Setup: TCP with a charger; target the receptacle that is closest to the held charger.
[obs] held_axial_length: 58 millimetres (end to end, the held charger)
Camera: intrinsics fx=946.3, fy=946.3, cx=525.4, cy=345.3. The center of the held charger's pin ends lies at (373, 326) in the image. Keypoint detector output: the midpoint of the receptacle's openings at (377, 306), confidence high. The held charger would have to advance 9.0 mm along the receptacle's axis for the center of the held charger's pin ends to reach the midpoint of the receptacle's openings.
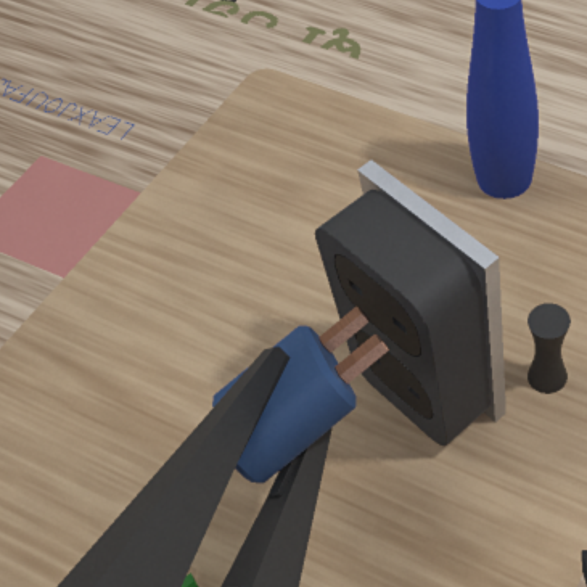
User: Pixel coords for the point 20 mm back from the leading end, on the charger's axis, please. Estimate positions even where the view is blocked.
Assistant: (324, 366)

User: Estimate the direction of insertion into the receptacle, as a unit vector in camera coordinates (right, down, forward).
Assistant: [0.69, -0.61, 0.39]

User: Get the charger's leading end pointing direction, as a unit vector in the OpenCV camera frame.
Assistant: [0.77, -0.64, 0.04]

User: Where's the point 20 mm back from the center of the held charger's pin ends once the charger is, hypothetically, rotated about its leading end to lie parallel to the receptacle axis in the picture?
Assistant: (325, 365)

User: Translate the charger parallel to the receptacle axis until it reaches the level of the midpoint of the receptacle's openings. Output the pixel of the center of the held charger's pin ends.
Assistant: (393, 310)

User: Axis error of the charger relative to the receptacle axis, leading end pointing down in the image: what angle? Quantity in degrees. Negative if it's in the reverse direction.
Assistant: -1

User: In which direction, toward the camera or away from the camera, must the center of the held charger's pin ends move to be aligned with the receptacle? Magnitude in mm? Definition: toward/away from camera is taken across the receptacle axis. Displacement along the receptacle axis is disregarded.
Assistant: Away, 11 mm

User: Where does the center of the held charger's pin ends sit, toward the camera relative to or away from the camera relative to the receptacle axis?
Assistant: Toward

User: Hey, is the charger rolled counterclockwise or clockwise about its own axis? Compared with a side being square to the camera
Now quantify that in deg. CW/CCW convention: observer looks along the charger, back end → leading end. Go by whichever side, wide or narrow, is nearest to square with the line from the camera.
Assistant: Clockwise, 29°

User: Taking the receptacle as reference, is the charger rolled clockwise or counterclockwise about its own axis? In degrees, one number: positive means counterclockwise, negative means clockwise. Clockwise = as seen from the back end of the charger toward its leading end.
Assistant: +30

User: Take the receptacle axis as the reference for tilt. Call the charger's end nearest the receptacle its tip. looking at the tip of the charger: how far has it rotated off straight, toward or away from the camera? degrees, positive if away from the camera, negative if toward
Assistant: -20°

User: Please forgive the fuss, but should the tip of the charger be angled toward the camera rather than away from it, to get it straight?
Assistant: No
